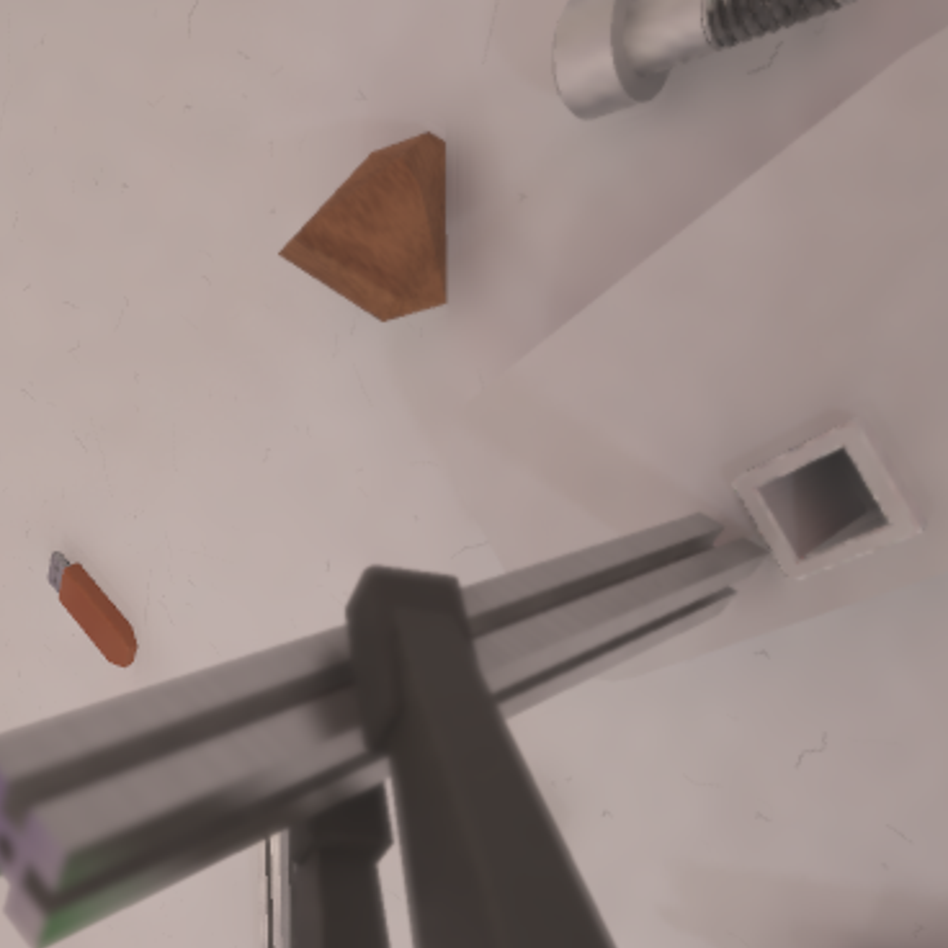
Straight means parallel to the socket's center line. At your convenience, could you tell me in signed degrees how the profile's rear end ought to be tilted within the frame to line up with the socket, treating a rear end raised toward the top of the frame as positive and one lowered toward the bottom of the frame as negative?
-12°
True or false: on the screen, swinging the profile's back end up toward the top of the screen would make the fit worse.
True
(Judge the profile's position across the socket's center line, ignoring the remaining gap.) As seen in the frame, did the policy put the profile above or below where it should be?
Below
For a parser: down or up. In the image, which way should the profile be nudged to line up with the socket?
up
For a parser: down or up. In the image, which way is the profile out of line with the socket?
down
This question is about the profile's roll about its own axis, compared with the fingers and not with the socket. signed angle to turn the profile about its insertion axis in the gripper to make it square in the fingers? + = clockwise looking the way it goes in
+7°
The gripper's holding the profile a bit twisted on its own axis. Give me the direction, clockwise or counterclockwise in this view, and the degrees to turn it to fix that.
Clockwise, 7°
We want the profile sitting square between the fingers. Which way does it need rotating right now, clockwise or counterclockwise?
It needs rotating clockwise, by 7°.
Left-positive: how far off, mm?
7.8 mm
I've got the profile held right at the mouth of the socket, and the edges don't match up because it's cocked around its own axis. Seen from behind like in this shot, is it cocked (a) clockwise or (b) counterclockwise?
b
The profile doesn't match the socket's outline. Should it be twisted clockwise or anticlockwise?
clockwise
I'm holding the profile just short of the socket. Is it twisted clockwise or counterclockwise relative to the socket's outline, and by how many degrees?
Counterclockwise, 31 degrees.
